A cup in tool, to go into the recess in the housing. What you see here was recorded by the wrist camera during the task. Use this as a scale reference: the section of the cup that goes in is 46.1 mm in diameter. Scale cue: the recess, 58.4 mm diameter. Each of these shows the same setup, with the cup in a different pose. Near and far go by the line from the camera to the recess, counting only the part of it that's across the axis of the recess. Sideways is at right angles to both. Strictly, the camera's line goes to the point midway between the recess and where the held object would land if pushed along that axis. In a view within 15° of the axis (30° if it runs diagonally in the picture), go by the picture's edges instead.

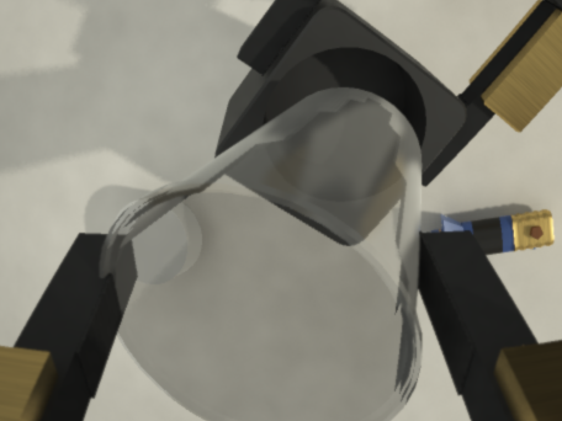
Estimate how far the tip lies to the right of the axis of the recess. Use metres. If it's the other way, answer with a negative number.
-0.0032
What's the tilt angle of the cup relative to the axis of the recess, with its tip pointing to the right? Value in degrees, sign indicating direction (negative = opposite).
18.4

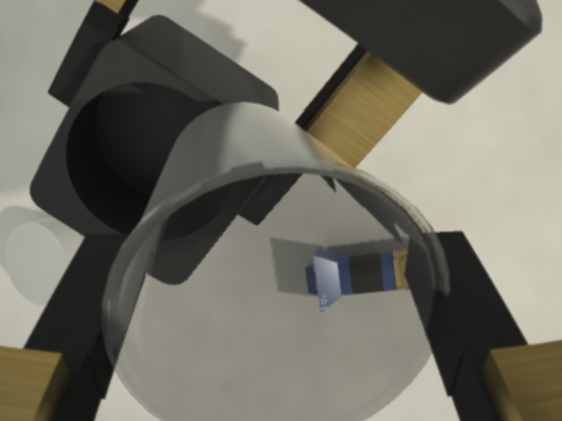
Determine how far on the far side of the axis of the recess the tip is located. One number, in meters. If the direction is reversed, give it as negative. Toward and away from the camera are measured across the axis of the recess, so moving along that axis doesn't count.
-0.0125
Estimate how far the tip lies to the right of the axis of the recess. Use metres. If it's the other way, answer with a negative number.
0.0299
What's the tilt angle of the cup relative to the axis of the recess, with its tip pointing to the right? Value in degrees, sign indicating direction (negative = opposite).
-5.6

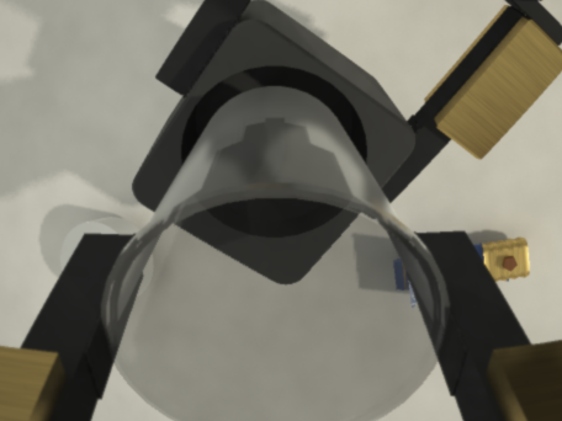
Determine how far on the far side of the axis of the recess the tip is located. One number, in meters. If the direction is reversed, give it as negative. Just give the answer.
0.0000
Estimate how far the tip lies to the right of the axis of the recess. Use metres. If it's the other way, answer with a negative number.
0.0000
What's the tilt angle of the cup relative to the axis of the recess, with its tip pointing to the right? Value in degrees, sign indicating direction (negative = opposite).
0.0
